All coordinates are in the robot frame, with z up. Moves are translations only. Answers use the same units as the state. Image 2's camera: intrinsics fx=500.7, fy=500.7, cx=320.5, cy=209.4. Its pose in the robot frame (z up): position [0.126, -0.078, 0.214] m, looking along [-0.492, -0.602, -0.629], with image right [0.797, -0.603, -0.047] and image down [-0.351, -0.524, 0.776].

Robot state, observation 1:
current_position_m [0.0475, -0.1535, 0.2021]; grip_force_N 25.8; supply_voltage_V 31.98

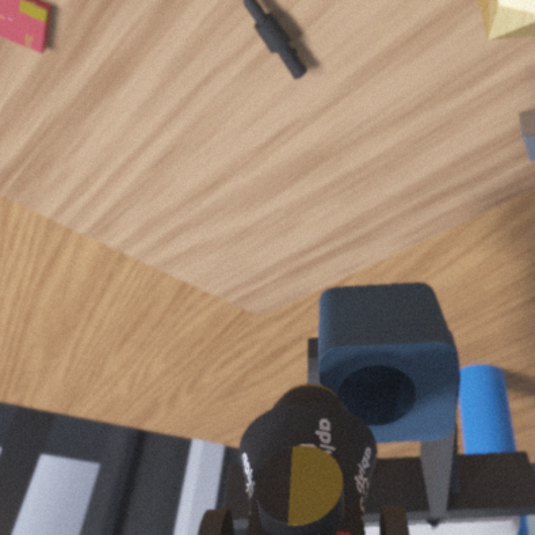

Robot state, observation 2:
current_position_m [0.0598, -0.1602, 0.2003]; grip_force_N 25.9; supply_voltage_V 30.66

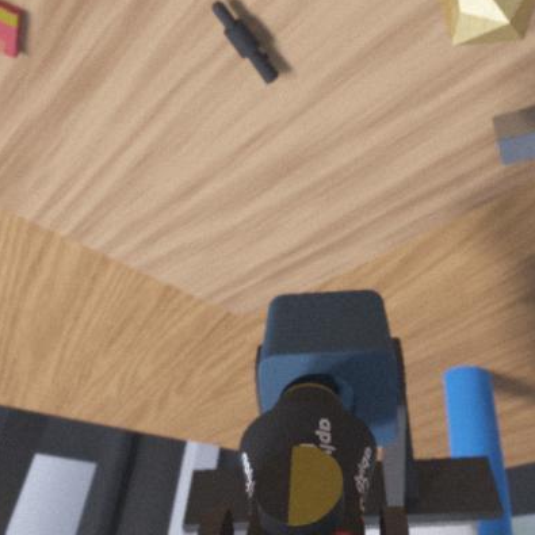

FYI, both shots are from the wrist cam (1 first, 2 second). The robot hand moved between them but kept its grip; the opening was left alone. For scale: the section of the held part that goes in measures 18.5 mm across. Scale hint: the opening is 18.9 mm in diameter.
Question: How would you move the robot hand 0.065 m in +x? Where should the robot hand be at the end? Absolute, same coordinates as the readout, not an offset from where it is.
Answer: [0.1248, -0.1602, 0.2003]
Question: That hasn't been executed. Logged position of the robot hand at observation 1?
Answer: [0.0475, -0.1535, 0.2021]
